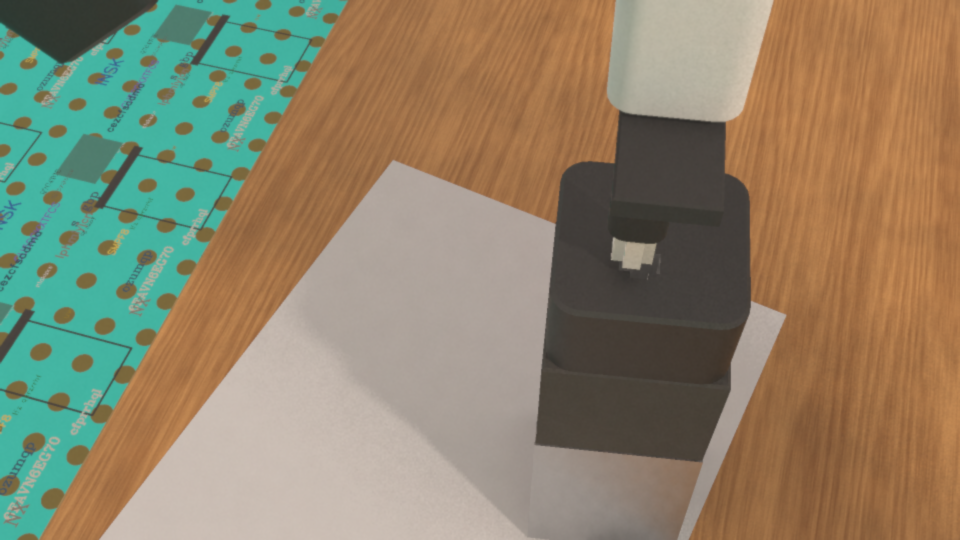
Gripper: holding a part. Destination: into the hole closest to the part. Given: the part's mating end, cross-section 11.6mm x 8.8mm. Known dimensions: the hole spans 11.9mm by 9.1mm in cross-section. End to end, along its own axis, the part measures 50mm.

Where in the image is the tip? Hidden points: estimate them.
[632, 253]

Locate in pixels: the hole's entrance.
[639, 262]

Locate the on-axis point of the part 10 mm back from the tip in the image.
[635, 233]

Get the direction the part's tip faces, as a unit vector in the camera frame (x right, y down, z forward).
[0.01, 0.53, 0.85]

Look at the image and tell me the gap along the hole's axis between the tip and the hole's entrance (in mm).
4.6 mm

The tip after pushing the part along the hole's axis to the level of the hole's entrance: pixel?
[630, 261]

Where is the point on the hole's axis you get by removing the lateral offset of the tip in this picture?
[641, 253]

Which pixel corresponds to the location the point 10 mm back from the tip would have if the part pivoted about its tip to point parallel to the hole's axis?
[635, 233]

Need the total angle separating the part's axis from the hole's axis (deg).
0°
